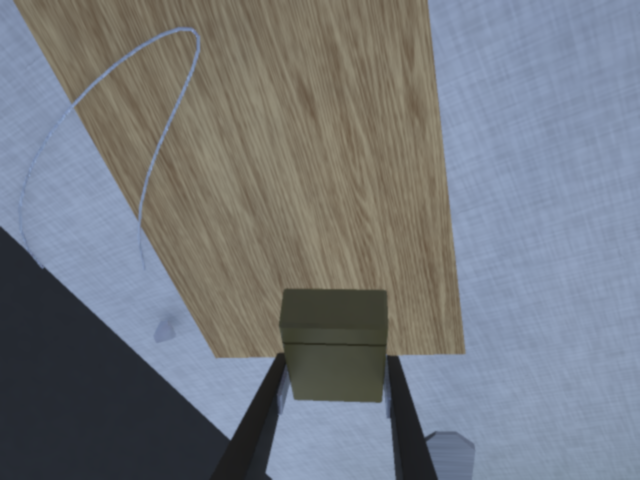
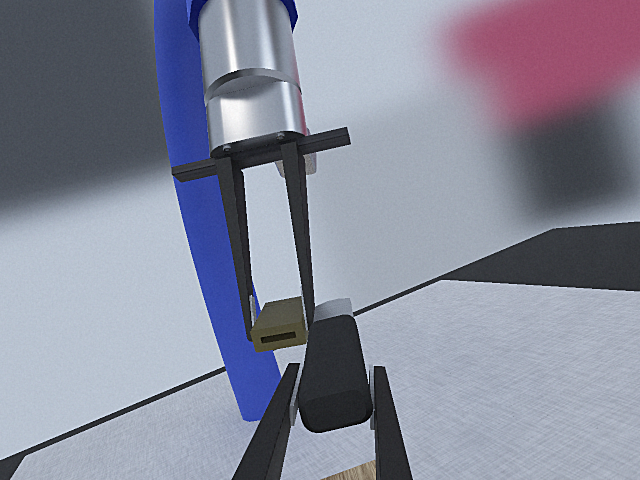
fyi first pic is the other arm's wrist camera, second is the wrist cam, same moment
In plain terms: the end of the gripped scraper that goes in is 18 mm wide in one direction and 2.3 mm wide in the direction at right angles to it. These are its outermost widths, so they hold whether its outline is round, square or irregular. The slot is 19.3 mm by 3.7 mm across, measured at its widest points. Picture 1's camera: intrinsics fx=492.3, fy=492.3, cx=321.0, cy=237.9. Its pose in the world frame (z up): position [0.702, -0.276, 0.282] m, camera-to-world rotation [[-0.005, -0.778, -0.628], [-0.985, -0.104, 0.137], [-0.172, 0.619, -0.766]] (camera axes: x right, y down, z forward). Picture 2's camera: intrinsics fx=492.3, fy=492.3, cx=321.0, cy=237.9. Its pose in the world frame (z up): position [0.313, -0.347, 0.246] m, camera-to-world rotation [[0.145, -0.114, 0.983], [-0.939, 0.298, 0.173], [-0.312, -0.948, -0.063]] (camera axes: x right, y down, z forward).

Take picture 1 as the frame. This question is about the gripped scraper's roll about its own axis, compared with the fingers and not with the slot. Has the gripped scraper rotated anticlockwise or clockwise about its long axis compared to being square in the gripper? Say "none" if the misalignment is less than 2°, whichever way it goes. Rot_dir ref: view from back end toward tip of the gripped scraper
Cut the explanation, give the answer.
Anticlockwise

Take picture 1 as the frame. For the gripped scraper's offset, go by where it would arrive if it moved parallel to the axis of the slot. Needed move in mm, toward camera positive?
-10.1 mm

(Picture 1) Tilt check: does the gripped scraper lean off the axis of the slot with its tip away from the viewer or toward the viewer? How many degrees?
Away, 6°

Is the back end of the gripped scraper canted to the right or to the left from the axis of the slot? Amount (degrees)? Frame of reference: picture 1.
Right, 6°

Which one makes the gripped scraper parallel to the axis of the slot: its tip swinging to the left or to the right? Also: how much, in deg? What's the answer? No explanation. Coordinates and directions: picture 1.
Right, 6°

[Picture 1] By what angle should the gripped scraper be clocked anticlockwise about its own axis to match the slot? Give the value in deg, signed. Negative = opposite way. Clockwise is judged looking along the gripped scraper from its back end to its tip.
-2

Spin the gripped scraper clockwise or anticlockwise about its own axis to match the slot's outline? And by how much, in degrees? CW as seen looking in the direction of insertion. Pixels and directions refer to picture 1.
Clockwise, 2°

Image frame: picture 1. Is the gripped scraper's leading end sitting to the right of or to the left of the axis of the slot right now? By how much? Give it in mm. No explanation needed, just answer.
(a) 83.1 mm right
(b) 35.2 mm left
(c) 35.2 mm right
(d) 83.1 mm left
c
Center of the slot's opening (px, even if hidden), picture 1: (338, 382)
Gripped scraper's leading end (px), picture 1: (446, 433)
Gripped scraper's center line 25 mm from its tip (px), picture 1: (444, 472)
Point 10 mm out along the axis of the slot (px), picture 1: (338, 396)
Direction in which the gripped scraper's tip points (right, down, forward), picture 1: [-0.13, -0.77, -0.62]
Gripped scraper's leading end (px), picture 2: (333, 300)
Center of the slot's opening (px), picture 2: (278, 337)
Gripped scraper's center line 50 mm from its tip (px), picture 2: (333, 327)
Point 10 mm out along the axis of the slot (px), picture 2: (275, 345)
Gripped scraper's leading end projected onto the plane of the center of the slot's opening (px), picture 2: (333, 300)
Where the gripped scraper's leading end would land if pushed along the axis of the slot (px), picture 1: (446, 431)
